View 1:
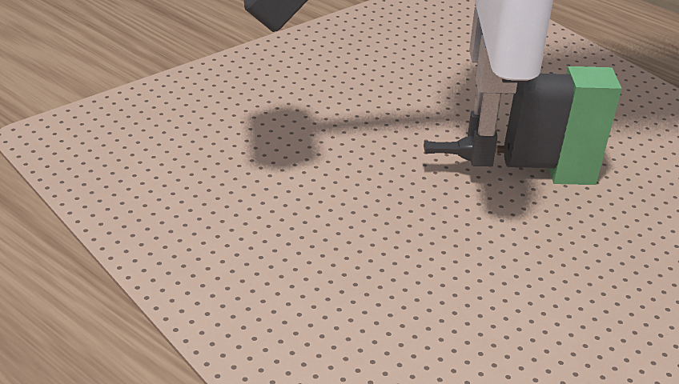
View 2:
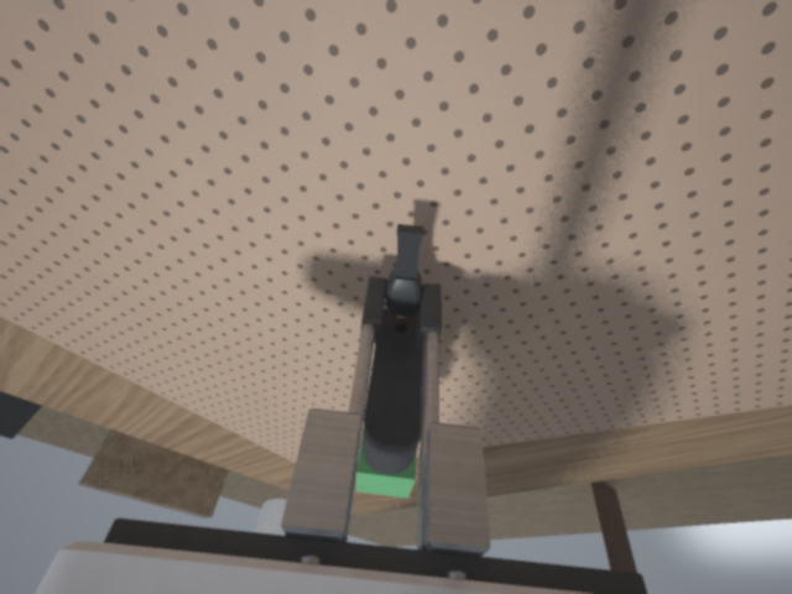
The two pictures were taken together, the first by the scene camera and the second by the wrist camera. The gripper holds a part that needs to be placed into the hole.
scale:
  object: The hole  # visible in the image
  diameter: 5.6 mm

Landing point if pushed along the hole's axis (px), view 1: [508, 149]
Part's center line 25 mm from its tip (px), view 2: [404, 282]
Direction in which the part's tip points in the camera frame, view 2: [-0.05, 0.64, 0.76]

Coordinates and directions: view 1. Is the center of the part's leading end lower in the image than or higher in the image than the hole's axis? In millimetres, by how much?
1.6 mm lower

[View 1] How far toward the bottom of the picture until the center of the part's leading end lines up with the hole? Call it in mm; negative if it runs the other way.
-1.6
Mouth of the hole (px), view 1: [508, 146]
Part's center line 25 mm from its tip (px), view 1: [466, 148]
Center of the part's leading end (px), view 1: [504, 149]
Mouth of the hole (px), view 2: [400, 327]
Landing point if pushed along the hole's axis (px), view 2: [400, 324]
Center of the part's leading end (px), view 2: [401, 320]
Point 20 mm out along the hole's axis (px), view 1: [478, 146]

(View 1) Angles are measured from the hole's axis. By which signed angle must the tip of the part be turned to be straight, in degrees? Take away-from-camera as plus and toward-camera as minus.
-2°

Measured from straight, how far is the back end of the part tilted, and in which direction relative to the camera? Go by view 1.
2°, toward the camera
